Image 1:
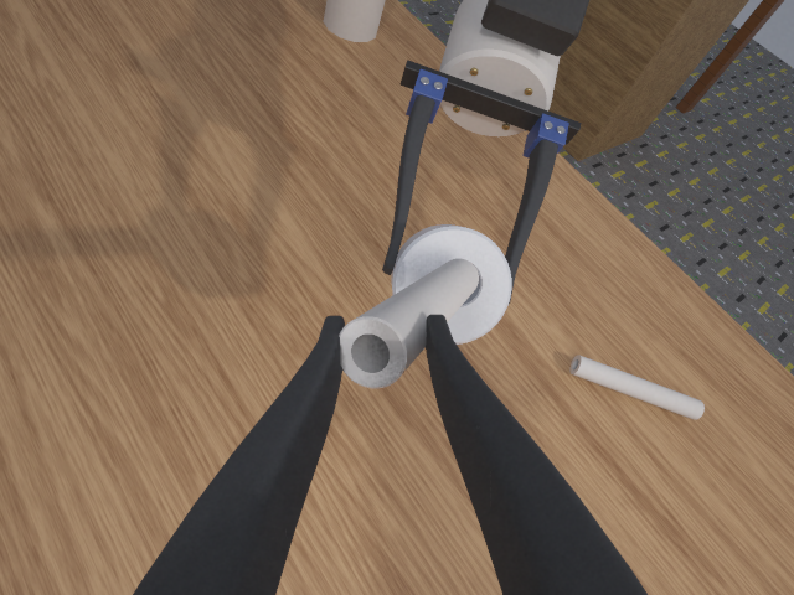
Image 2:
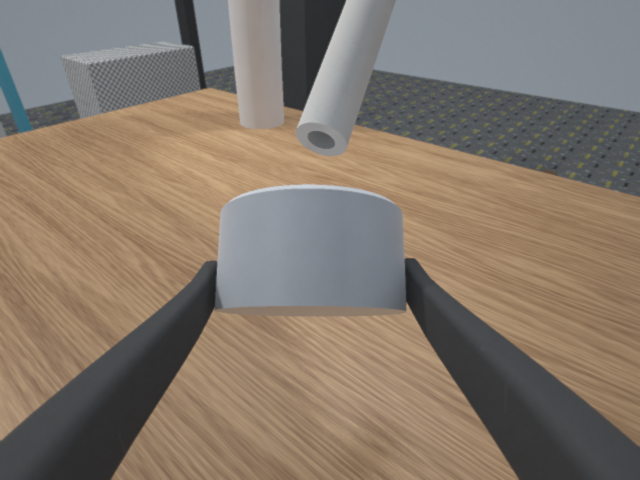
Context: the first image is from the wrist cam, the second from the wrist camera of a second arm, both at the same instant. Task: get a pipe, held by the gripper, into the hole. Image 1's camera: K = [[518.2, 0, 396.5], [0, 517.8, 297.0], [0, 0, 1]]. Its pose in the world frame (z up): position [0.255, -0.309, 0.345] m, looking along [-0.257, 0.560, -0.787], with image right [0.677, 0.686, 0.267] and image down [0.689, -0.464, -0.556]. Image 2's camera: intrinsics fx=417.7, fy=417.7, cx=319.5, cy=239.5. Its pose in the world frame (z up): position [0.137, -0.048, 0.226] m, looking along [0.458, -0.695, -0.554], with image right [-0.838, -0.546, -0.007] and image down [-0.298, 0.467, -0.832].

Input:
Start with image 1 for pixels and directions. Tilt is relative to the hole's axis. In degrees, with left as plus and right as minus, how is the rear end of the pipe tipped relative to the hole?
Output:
+18°
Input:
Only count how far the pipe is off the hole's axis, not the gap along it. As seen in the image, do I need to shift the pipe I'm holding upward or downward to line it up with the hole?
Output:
downward
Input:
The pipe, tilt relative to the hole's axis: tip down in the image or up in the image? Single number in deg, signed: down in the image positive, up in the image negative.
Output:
-1
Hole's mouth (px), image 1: (458, 283)
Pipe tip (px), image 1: (458, 278)
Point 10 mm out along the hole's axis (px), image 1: (461, 286)
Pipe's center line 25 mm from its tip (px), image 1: (447, 287)
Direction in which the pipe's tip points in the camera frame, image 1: [0.29, -0.19, 0.94]
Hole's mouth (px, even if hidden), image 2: (305, 211)
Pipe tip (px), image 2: (321, 140)
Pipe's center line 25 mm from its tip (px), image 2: (342, 81)
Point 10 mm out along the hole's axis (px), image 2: (306, 182)
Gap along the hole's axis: 23.1 mm
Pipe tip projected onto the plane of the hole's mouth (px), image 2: (320, 207)
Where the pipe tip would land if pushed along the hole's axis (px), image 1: (452, 271)
